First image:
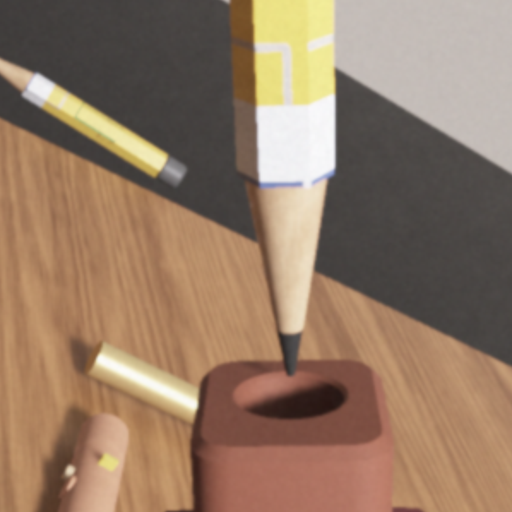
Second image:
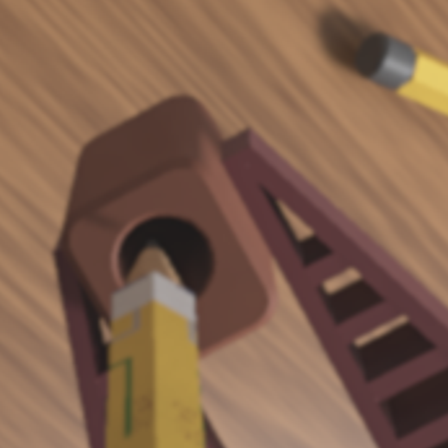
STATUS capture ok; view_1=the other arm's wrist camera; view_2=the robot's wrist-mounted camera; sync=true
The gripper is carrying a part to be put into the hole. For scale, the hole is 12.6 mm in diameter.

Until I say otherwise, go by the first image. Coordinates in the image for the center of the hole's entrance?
(290, 394)
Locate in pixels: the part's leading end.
(290, 374)
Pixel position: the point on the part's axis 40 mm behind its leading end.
(282, 37)
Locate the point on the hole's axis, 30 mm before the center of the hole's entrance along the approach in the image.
(287, 142)
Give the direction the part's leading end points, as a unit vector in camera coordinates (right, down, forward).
[0.02, 0.91, 0.41]
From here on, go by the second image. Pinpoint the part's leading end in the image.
(152, 244)
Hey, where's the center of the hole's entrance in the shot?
(164, 262)
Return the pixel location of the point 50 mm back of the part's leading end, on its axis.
(153, 405)
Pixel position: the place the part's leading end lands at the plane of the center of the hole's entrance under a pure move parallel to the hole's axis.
(152, 241)
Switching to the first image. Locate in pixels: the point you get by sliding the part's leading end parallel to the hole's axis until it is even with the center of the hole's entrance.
(290, 383)
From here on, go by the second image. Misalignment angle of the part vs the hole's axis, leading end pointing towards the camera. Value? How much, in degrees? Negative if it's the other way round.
3
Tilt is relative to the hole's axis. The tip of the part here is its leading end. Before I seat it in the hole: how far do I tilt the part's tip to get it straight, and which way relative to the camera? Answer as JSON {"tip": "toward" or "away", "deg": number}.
{"tip": "away", "deg": 3}
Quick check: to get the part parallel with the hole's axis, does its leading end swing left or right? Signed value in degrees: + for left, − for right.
-1
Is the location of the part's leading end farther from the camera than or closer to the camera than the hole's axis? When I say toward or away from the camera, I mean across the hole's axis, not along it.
Closer
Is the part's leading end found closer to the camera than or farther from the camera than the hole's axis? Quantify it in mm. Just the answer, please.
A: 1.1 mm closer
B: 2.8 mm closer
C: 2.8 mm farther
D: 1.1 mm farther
B
